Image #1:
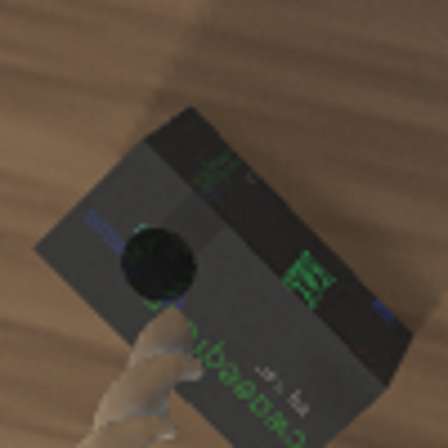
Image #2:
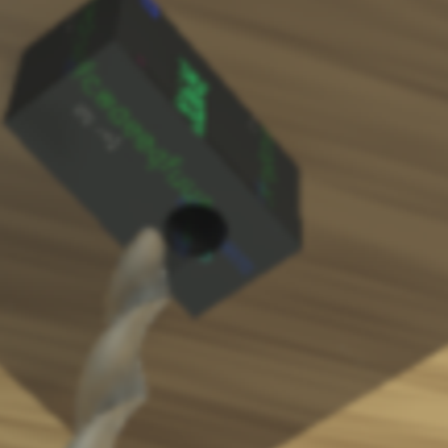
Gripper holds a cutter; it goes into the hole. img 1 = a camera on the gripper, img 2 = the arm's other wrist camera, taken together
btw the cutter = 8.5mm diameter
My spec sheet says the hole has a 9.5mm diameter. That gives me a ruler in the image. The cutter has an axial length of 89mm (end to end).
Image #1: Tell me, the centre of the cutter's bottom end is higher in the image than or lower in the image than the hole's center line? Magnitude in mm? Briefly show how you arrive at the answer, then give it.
Leading end at (177, 341), hole at (158, 265)
Gap along the axis ≈ 15.2 mm
Pushed straight in, it lands at (208, 307)
Its miss has a component of 41.0 px down in the image
Scale that way ≈ 7.78 px/mm
Offset = 41.0 / 7.78 = 5.3 mm
=> lower, 5.3 mm

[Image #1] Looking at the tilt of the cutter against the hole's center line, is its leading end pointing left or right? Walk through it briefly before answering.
Leading end at (177, 341)
30 mm back along its center line: (135, 424)
If it were straight, that would be at (105, 423)
The difference has a component of 29.5 px right
At about 9.47 px/mm, that's 29.5 / 9.47 = 3.1 mm
Its rear end leans asin(3.1 / 30) = 6° that way, so its leading end points left
=> left

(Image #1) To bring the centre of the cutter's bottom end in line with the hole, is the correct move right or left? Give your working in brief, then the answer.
Leading end at (177, 341), hole at (158, 265)
Gap along the axis ≈ 15.2 mm
Pushed straight in, it lands at (208, 307)
Its miss has a component of 47.0 px right
Scale that way ≈ 7.88 px/mm
Offset = 47.0 / 7.88 = 6.0 mm
=> left
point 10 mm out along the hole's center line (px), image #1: (137, 285)
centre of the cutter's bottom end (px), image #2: (151, 254)
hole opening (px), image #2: (195, 230)
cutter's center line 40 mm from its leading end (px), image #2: (98, 437)
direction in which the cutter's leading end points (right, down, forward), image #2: [0.01, -0.65, 0.76]
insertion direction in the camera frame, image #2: [-0.09, -0.66, 0.74]
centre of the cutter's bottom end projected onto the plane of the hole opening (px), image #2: (156, 196)

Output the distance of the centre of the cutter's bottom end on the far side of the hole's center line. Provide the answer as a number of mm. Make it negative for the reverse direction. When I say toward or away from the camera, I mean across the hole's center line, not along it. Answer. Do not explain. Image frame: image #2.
-5.3
